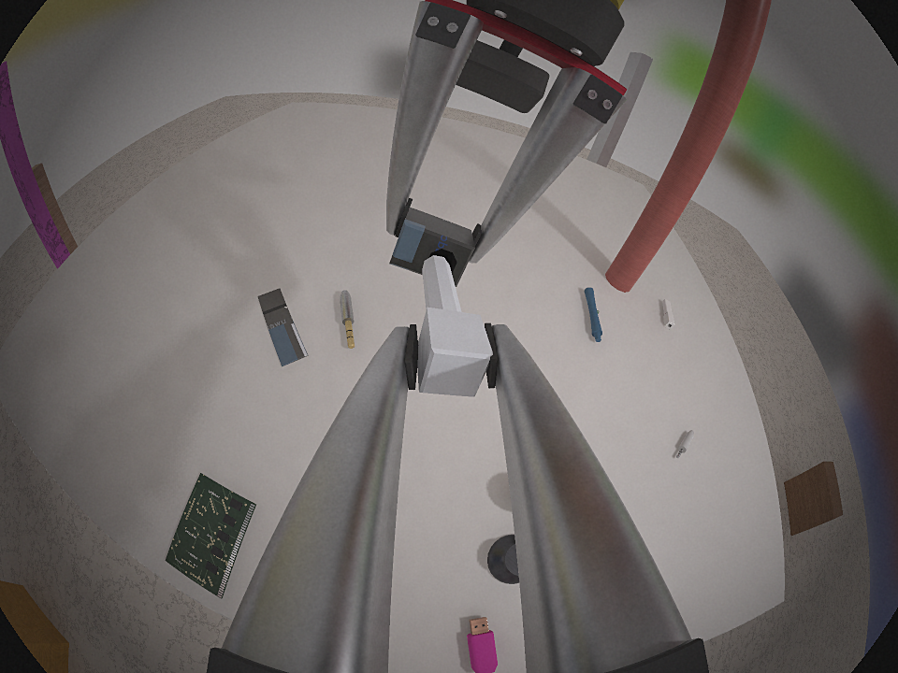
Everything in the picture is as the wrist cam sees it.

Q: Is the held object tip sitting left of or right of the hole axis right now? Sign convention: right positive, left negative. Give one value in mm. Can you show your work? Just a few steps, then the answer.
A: Tip at [435, 267], hole at [441, 262]
Gap along the axis ≈ 8.5 mm
Pushed straight in, it lands at [436, 260]
Its miss has a component of 5.9 px left
Scale that way ≈ 1.95 px/mm
Offset = 5.9 / 1.95 = 3.0 mm
Final answer: -3.0
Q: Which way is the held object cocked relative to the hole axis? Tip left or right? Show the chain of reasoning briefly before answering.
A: Tip at [435, 267]
50 mm back along its center line: [446, 328]
If it were straight, that would be at [432, 324]
The difference has a component of 14.9 px right
At about 2.77 px/mm, that's 14.9 / 2.77 = 5.4 mm
Its rear end leans asin(5.4 / 50) = 6° that way, so its tip points left
Final answer: left
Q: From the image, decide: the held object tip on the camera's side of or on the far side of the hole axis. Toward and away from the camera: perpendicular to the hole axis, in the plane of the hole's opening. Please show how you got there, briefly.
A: Tip at [435, 267], hole at [441, 262]
Gap along the axis ≈ 8.5 mm
Pushed straight in, it lands at [436, 260]
Its miss has a component of 2.1 px towards the camera
Scale that way ≈ 1.77 px/mm
Offset = 2.1 / 1.77 = 1.2 mm
Final answer: camera's side
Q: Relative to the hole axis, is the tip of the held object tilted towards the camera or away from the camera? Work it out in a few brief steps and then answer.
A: If it were straight, the held object would be seen about 24° from end-on
It's seen about 27° from end-on
Its rear end leans 27 - 24 = 3° away from the camera, so its tip points towards the camera
Final answer: towards
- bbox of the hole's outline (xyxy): [427, 249, 456, 275]
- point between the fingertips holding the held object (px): [450, 337]
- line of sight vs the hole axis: 24°
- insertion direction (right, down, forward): [-0.01, -0.60, 0.80]
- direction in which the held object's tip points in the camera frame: [-0.11, -0.62, 0.77]
